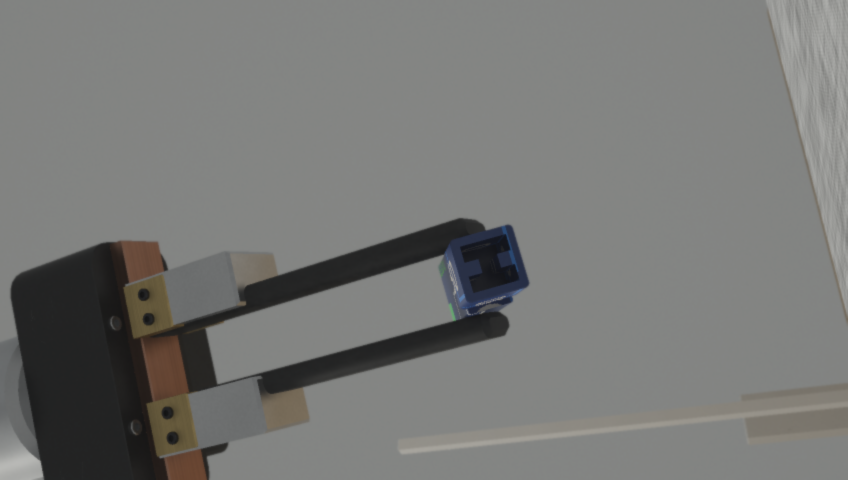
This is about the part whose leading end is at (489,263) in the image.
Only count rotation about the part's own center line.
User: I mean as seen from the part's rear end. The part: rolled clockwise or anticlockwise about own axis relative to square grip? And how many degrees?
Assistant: clockwise, 2°
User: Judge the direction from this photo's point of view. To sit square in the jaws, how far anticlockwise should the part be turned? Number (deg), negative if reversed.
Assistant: -2
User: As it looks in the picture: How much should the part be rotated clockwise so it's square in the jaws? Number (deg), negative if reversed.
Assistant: 2
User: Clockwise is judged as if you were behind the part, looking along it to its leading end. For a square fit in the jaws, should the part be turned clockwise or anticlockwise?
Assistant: anticlockwise
